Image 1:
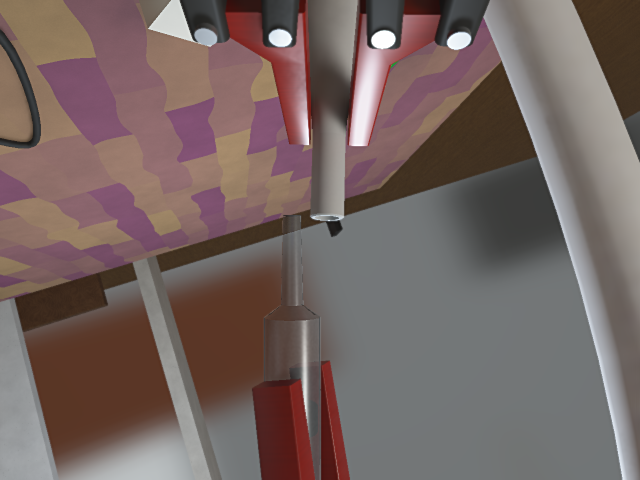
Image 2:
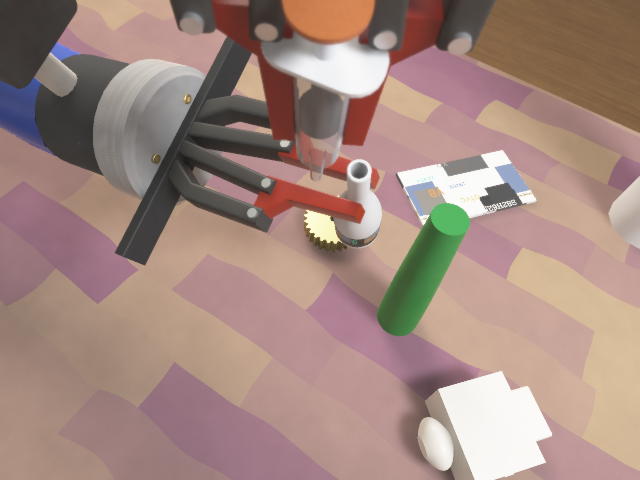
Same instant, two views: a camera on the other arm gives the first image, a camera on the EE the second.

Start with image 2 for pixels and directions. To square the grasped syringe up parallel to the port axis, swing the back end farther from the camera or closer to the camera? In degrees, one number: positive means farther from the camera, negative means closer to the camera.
1

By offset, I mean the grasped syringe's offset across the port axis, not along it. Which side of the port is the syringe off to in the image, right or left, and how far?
Left, 16 mm

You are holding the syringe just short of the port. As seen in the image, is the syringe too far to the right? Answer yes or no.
No

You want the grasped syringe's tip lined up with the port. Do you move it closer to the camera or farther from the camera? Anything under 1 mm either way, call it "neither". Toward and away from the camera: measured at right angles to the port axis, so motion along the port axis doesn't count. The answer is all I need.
Farther

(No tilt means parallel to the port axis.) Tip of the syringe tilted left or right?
Left

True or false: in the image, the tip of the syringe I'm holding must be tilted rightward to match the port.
True
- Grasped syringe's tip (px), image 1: (291, 215)
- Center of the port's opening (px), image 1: (327, 218)
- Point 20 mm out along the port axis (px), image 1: (325, 290)
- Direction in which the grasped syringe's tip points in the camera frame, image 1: [0.00, -1.00, 0.04]
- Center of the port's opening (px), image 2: (359, 170)
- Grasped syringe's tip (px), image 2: (316, 175)
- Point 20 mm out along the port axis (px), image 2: (359, 148)
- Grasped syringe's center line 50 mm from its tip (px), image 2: (320, 112)
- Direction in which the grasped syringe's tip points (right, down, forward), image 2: [-0.02, 0.21, 0.98]
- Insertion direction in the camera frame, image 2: [0.08, 0.22, 0.97]
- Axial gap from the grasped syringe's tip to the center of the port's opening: 2 mm
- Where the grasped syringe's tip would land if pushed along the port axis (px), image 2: (316, 177)
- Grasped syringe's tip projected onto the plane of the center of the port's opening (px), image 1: (292, 207)

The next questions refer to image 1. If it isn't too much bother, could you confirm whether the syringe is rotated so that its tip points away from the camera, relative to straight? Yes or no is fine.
No

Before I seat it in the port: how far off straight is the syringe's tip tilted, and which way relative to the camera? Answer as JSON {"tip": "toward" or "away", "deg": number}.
{"tip": "toward", "deg": 5}
